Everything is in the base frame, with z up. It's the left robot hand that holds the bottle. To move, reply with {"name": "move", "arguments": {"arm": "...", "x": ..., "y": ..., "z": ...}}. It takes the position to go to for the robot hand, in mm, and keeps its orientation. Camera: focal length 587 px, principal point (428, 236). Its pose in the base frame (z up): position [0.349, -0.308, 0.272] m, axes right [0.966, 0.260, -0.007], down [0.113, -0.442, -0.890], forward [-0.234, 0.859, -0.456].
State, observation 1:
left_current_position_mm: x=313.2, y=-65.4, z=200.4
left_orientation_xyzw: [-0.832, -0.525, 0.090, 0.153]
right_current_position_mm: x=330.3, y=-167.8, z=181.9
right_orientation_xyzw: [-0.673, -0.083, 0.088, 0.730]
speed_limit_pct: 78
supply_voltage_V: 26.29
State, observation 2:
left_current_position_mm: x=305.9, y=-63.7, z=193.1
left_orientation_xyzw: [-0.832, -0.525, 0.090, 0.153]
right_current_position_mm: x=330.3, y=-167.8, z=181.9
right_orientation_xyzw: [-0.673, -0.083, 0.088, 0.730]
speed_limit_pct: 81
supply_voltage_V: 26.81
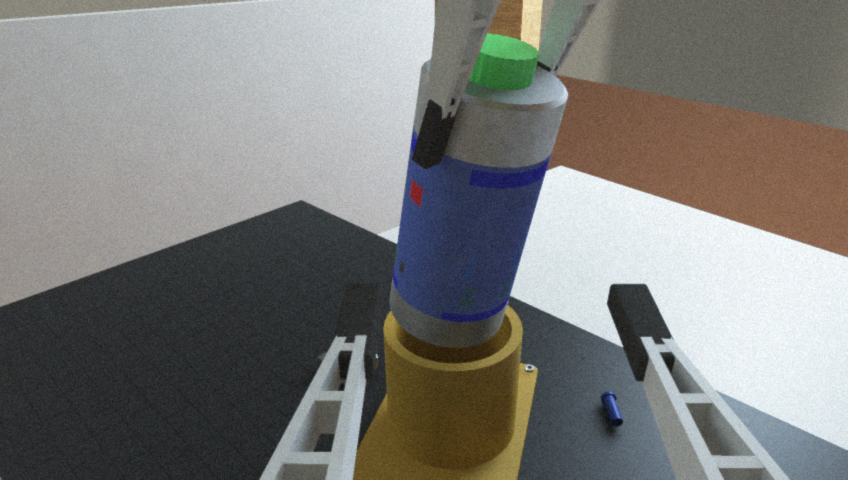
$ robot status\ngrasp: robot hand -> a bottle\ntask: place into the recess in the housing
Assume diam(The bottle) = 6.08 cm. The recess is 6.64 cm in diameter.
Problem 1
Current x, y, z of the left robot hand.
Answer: x=305.9, y=-63.7, z=193.1
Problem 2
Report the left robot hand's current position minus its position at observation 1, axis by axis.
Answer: x=-7.3, y=1.7, z=-7.3
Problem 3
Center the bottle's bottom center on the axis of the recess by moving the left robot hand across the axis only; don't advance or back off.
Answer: {"name": "move", "arguments": {"arm": "left", "x": 306.9, "y": -50.9, "z": 193.1}}
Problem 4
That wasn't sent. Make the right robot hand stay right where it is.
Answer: {"name": "move", "arguments": {"arm": "right", "x": 330.3, "y": -167.8, "z": 181.9}}
